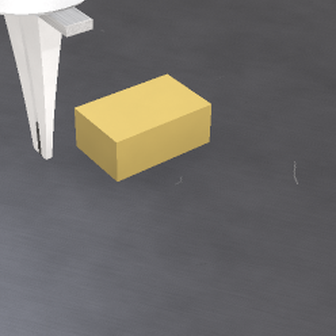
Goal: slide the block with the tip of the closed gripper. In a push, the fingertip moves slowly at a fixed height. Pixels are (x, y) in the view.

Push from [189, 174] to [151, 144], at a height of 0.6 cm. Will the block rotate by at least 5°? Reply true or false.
false

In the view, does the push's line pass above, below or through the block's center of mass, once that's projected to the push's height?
Through it

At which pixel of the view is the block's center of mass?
[143, 125]

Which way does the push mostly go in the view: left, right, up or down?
left
